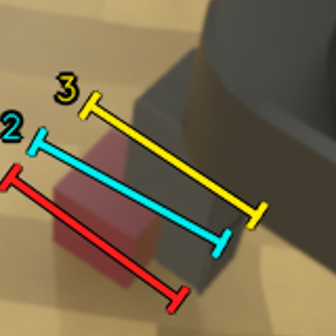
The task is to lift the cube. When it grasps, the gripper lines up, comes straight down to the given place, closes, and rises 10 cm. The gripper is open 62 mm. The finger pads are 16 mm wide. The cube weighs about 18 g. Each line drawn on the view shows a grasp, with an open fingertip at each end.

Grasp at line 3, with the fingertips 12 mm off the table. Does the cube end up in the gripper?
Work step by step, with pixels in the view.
Open fingertips: [89, 105] and [257, 215]
Way in: clear.
Between the pads: nothing. They close 3 mm to the side of it.
Answer: No
